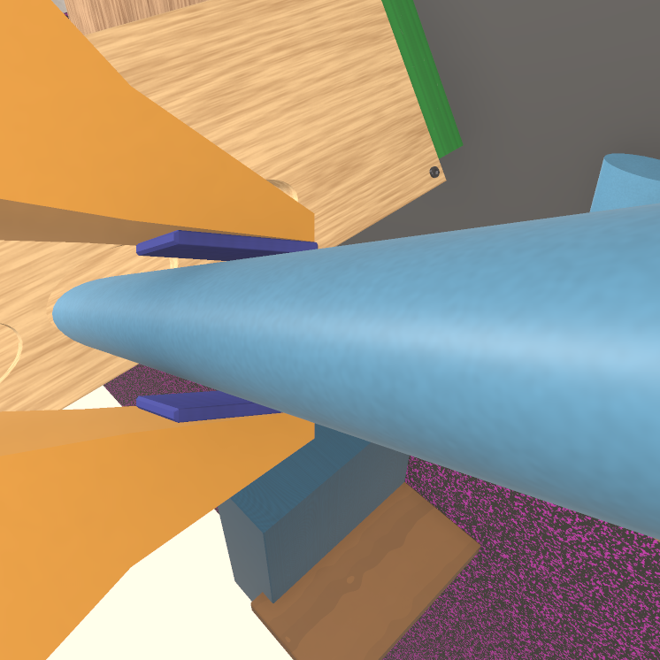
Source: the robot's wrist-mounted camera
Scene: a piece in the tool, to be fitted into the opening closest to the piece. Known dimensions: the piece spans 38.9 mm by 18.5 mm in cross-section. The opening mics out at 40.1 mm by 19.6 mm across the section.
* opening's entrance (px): (116, 285)
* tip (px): (139, 314)
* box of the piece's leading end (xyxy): [54, 275, 214, 353]
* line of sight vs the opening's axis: 16.3°
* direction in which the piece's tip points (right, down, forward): [-0.50, -0.03, 0.86]
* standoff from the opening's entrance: 27.6 mm
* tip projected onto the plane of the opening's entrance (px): (107, 315)
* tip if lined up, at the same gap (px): (149, 279)

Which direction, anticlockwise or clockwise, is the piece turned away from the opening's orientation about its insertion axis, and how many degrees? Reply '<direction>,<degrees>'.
clockwise,28.8

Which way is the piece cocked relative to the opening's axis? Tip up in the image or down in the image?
up

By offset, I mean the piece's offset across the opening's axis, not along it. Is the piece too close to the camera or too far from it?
Too close

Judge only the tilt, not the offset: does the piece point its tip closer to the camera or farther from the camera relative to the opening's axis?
farther

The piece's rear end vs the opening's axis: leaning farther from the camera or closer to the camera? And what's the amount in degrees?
closer, 2.8°
